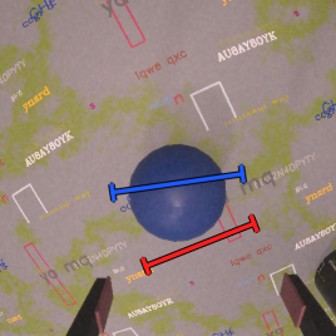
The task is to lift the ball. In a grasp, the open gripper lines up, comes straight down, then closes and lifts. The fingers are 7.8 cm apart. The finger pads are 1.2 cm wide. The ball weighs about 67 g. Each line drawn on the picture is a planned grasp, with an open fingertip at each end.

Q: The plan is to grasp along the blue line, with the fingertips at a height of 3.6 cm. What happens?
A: It's held firmly, and lifts cleanly.
